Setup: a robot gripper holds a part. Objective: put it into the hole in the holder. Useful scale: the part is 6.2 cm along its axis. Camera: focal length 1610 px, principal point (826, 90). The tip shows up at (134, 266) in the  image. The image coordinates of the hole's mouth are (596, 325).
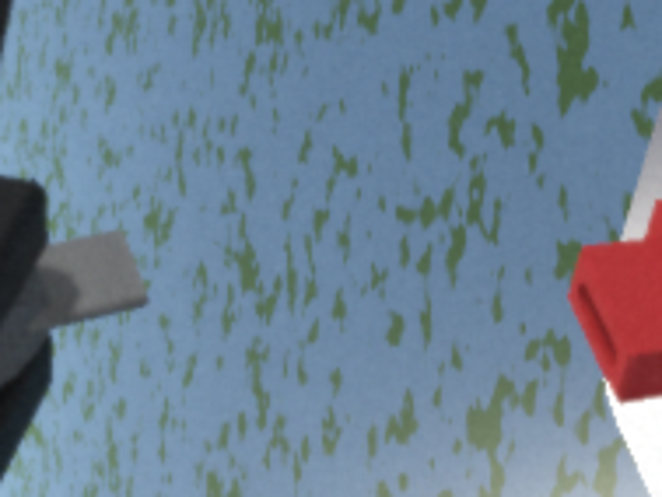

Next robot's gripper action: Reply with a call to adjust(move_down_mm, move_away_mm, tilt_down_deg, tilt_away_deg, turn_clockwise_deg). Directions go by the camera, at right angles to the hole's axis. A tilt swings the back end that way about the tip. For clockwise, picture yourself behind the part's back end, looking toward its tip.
adjust(7.9, -2.3, -7, 1, 0)
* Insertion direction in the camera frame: [0.85, -0.06, 0.52]
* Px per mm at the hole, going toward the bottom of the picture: 13.9
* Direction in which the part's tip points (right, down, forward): [0.82, -0.18, 0.54]
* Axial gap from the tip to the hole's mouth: 30.2 mm
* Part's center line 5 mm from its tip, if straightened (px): (49, 276)
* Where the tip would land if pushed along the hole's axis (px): (572, 219)
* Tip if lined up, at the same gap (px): (150, 390)
